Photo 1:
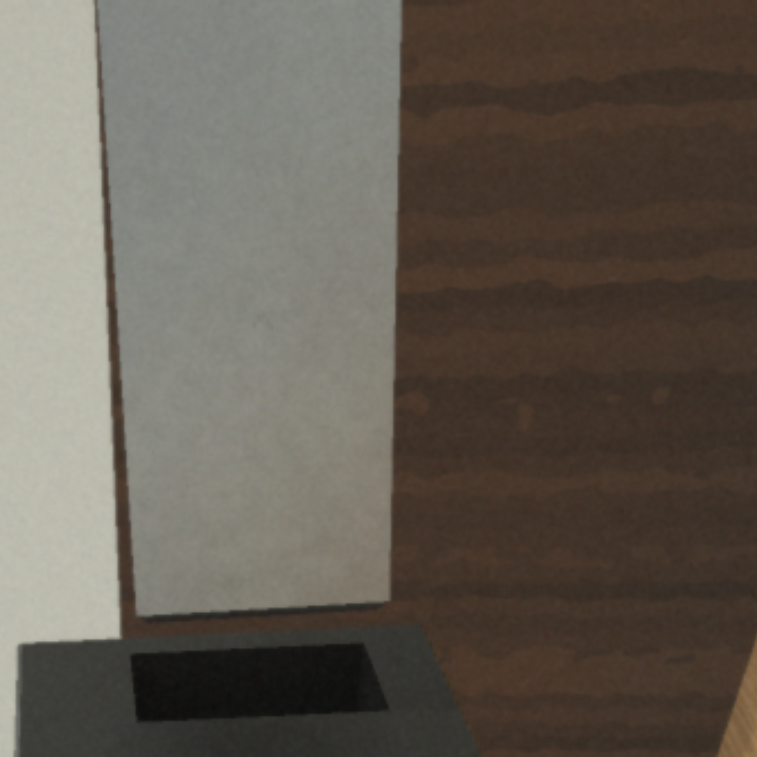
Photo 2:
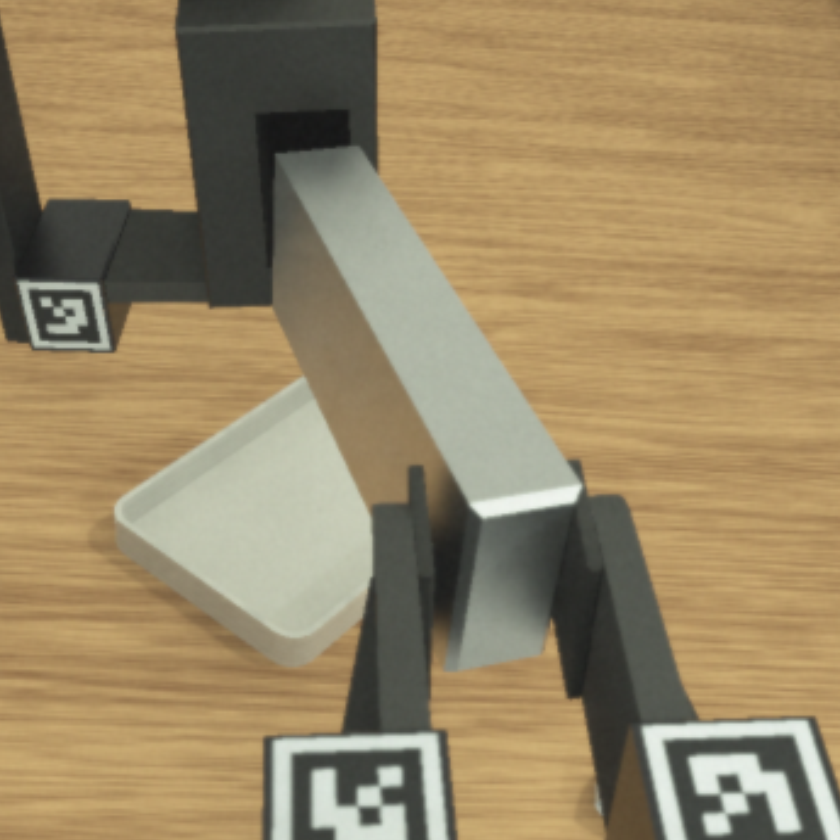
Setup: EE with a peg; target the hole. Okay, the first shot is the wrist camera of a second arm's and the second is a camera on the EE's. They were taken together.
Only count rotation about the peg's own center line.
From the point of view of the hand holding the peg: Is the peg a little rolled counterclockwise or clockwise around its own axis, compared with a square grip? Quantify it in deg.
4.7 deg clockwise
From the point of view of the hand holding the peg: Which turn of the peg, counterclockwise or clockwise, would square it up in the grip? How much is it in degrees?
4.7 deg counterclockwise
